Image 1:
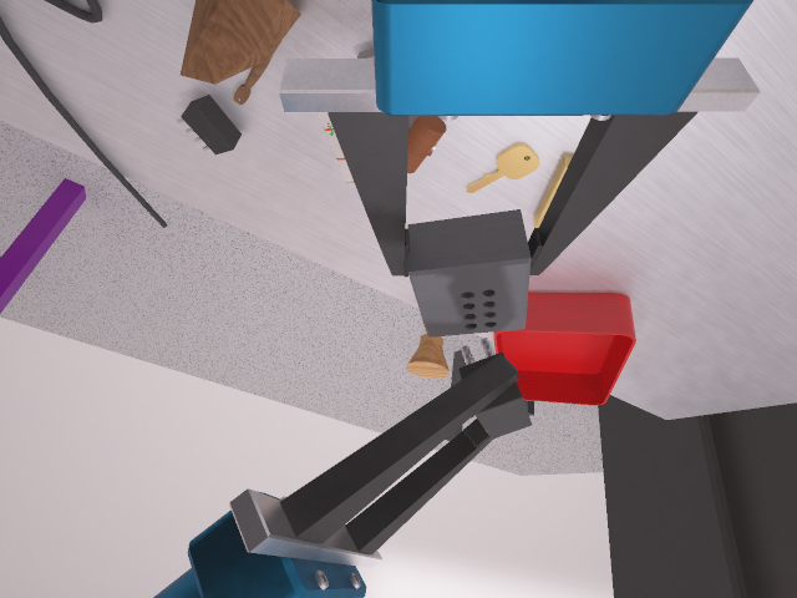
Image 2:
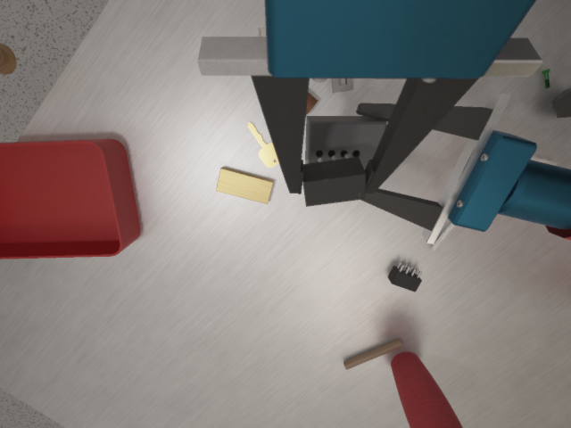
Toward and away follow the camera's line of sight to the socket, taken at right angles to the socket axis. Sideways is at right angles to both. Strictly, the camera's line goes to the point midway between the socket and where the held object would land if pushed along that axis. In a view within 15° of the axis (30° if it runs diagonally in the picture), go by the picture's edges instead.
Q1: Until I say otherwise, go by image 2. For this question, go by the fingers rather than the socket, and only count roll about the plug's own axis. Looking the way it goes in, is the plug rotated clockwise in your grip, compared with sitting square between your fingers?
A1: No
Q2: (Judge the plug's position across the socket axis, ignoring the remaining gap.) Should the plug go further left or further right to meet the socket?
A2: right
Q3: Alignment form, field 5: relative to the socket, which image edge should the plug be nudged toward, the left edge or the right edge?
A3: Right edge
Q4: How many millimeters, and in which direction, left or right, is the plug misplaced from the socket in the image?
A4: 7 mm, left
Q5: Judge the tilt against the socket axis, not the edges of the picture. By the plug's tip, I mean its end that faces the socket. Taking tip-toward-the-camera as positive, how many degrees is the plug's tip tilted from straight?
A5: 12.8 degrees
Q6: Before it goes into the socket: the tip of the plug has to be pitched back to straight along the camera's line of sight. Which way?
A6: Away from the lens
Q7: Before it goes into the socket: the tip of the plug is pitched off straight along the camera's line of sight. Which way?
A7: Toward the lens
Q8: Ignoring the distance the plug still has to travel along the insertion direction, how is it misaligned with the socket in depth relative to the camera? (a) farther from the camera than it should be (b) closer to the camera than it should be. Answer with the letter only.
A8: b
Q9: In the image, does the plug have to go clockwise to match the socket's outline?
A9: Yes.
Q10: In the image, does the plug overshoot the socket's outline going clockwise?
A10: No.
